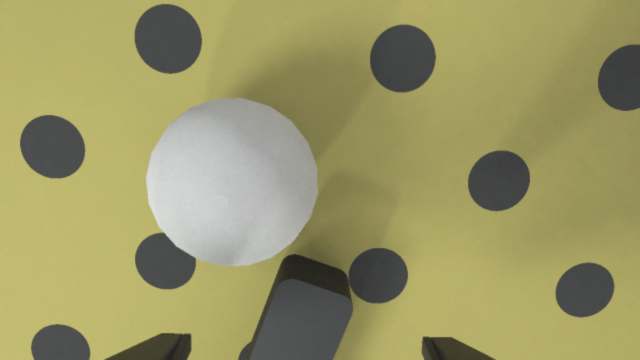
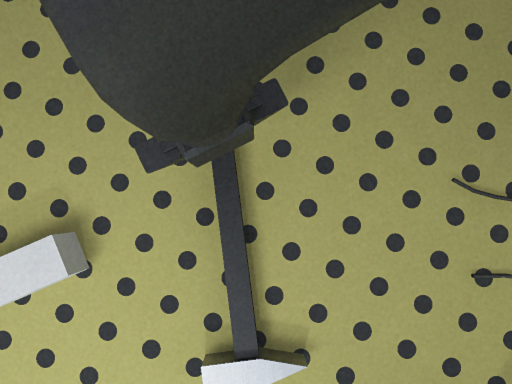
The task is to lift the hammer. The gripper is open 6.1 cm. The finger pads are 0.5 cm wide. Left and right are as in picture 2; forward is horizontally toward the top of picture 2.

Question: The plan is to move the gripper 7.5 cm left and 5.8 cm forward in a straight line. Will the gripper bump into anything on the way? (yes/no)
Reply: no
